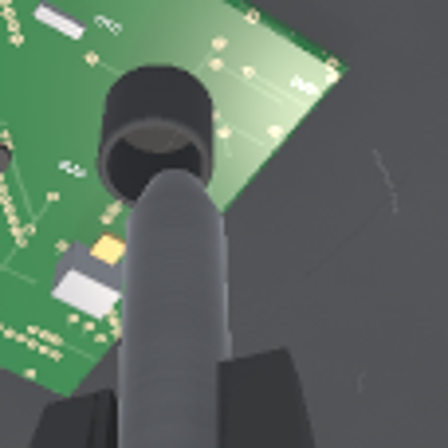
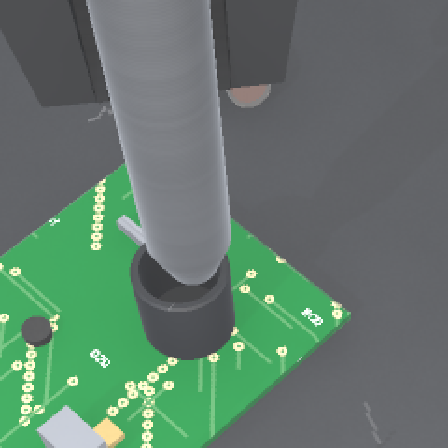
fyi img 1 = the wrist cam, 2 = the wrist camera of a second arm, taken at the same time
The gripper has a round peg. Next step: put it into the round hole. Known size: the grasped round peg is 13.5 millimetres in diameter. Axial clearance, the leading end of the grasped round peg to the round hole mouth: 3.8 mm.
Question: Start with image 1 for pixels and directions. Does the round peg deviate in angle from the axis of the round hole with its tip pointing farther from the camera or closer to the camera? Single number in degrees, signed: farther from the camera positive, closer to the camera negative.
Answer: -4

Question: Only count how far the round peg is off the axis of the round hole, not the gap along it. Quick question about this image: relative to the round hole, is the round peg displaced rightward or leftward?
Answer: It's displaced rightward.

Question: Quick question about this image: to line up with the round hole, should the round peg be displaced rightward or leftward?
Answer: It should be displaced leftward.

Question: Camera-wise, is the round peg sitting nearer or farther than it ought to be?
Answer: farther

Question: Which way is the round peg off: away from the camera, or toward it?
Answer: away

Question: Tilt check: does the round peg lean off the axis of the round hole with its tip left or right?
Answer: left

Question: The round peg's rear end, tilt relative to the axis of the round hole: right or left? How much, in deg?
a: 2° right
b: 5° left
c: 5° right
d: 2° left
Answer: a

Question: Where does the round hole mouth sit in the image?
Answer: [154, 167]

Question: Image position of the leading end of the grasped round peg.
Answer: [175, 191]

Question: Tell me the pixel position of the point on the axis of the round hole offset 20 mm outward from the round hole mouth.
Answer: [148, 253]

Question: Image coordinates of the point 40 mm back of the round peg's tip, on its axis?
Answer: [175, 406]

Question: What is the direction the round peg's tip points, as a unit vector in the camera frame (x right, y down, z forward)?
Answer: [-0.02, -0.77, 0.64]

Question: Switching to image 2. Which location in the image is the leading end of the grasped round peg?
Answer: [192, 263]

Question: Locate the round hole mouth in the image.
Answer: [179, 268]

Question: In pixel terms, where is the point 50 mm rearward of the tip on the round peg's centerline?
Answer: [151, 20]

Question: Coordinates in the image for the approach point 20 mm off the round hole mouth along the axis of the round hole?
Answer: [164, 184]

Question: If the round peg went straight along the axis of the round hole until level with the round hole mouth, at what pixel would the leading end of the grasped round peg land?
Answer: [195, 278]

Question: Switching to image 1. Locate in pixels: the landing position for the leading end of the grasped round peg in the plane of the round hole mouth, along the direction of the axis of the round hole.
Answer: [175, 175]

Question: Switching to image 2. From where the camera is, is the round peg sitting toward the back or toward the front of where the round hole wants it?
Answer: front

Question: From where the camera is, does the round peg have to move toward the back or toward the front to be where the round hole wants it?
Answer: back
